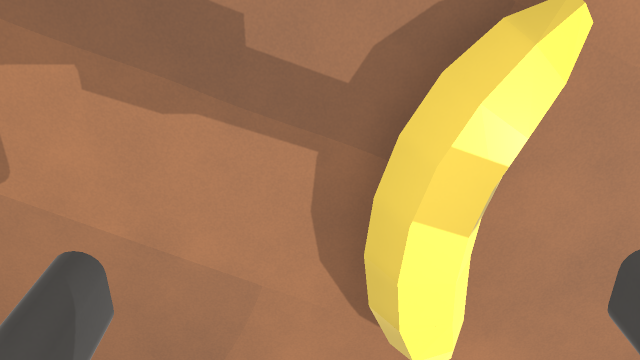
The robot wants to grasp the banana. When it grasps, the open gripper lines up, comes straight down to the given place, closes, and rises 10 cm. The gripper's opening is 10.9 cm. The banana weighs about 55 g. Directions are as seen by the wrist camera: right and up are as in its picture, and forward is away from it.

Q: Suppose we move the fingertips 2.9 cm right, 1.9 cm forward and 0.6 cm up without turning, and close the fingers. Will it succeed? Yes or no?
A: No

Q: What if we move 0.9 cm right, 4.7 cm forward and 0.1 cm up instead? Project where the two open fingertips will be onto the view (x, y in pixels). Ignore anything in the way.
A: [204, 252] and [554, 250]

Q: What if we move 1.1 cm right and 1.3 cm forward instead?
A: [181, 275] and [625, 272]
